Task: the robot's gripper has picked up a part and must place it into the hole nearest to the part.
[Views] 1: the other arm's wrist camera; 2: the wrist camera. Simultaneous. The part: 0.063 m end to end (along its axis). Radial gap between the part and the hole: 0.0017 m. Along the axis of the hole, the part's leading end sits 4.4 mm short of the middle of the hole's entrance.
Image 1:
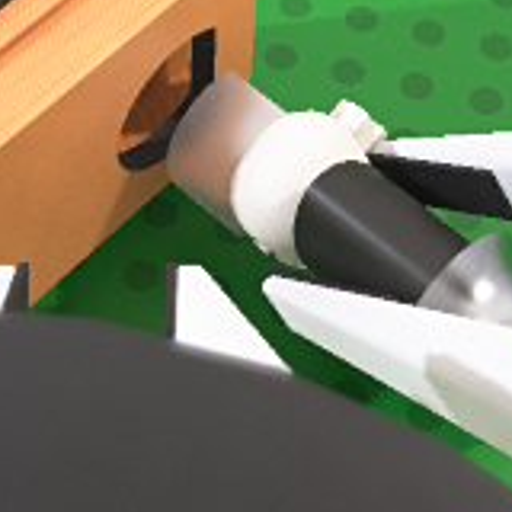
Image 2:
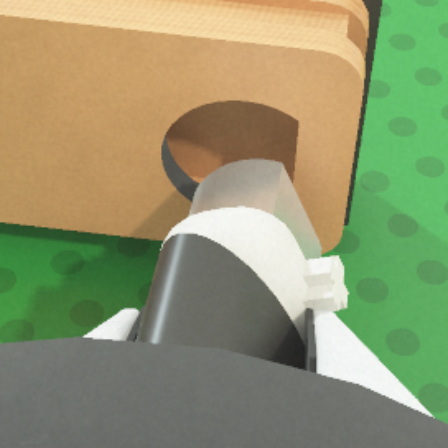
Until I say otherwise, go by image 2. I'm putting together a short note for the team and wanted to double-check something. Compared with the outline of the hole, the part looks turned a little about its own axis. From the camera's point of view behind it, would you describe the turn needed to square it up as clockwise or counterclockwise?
Clockwise
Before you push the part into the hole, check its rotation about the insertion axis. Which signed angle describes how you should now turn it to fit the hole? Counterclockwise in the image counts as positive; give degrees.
-24°
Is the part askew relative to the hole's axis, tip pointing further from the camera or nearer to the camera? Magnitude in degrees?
further, 1°
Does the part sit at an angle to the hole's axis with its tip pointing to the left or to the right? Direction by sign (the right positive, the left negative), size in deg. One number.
+2
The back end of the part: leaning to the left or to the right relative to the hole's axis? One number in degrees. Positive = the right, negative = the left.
-2
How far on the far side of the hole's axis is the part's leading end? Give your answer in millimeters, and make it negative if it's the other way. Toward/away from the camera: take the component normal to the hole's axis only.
+6
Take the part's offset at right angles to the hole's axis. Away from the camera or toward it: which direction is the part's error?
Away from the camera.
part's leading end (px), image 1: (216, 120)
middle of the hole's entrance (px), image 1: (177, 100)
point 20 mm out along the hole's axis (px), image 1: (273, 173)
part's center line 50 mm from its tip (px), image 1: (459, 313)
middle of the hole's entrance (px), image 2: (243, 163)
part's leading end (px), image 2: (264, 209)
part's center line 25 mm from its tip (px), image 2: (242, 325)
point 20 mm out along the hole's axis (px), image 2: (227, 253)
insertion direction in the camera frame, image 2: [0.10, -0.74, 0.66]
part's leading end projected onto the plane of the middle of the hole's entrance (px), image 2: (267, 190)
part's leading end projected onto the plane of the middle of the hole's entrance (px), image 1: (196, 105)
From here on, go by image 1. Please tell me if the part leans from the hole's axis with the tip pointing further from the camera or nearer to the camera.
further
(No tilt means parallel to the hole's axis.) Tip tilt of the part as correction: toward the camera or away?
As correction, the tip should be tilted 2° toward the camera.
